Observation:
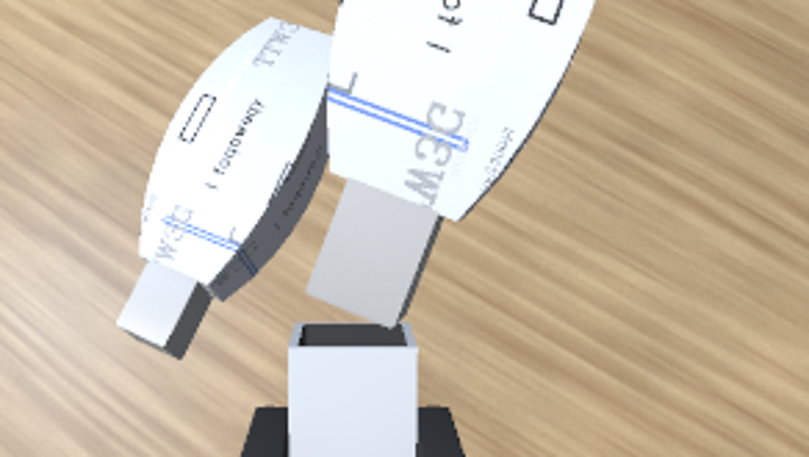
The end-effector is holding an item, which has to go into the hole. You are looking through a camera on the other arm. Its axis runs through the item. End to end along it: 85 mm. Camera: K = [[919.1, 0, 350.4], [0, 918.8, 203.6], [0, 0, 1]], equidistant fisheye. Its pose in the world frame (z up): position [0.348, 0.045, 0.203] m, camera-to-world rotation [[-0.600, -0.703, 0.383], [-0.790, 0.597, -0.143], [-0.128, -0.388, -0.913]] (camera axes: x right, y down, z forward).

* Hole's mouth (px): (352, 334)
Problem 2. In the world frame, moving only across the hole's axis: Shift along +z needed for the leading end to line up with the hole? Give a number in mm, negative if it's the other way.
6
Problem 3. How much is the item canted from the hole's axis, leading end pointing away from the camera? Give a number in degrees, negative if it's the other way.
0.6
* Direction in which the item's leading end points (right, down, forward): [-0.35, 0.93, 0.07]
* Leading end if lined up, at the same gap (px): (352, 315)
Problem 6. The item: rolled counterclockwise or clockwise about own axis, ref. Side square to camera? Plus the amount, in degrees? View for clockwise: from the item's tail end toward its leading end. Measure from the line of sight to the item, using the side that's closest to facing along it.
Clockwise, 7.1°
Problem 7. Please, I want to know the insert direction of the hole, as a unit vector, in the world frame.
[-0.68, 0.59, -0.45]
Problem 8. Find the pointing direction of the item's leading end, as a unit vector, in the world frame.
[-0.41, 0.83, -0.38]
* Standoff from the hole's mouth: 3 mm
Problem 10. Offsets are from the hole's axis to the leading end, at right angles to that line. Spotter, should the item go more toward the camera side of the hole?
Yes
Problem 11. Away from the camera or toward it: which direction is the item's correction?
Toward the camera.
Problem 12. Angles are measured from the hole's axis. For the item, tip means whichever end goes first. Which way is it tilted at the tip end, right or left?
left
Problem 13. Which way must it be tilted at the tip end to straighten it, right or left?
right
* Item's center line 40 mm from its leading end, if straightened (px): (356, 21)
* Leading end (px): (356, 306)
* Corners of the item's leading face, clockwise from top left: (307, 294), (326, 285), (402, 317), (390, 328)
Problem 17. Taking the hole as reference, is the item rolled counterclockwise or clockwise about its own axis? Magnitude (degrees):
Clockwise, 11.3°
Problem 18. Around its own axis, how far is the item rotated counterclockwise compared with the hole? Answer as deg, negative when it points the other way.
-11.3
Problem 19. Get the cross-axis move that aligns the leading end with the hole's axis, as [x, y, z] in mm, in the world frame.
[-2.5, 1.7, 5.9]
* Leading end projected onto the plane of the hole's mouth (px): (356, 324)
